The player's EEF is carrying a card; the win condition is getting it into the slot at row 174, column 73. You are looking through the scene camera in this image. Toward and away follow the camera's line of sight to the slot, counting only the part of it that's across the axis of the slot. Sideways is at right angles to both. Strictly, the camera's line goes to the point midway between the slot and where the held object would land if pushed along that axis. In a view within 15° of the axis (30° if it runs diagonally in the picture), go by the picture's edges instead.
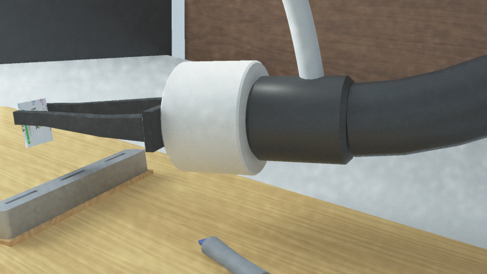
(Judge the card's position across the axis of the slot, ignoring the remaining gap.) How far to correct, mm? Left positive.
-18.9 mm
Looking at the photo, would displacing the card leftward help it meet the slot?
No
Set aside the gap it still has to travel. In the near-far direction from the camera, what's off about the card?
It's too far from the camera.
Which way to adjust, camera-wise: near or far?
Near.
